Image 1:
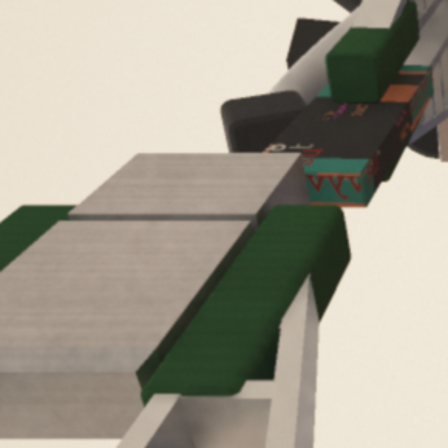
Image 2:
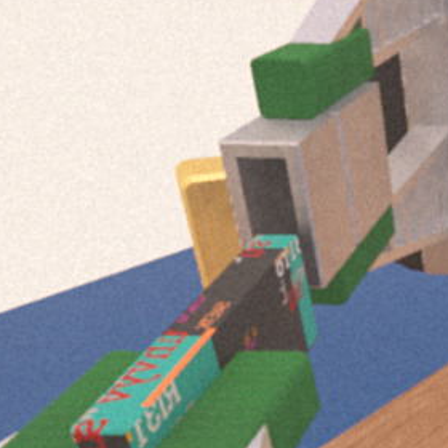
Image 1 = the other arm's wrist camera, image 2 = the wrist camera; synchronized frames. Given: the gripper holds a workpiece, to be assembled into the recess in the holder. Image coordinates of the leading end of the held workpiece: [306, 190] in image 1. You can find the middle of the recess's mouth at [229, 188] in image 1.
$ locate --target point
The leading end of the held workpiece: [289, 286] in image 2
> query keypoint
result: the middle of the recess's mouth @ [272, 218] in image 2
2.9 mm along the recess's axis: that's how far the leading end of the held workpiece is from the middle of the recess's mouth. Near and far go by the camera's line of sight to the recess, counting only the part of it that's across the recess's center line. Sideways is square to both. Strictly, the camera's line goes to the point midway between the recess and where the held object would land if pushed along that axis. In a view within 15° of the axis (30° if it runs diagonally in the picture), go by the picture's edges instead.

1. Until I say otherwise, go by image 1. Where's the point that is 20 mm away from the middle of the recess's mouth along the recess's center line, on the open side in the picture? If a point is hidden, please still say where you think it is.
[272, 137]
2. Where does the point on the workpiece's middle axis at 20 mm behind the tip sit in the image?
[342, 142]
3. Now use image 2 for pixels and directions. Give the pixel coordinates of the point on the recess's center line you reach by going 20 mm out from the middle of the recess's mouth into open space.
[222, 263]
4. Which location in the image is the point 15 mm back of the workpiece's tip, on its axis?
[257, 327]
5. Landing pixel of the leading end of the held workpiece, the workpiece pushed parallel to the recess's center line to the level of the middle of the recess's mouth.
[295, 279]
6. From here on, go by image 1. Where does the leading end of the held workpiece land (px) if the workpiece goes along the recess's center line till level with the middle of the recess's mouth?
[300, 198]
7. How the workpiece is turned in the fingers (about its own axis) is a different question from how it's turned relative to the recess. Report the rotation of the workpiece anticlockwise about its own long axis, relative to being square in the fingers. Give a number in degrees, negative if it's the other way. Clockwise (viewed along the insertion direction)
0.0
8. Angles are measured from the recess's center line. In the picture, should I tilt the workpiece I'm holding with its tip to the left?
No
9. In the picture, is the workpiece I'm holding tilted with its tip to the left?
Yes
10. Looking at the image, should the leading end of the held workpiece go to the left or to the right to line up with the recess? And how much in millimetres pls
10 mm left
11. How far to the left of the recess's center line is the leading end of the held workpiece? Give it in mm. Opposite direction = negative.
-10
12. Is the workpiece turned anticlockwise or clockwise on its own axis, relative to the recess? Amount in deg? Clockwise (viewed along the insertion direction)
0.9° anticlockwise
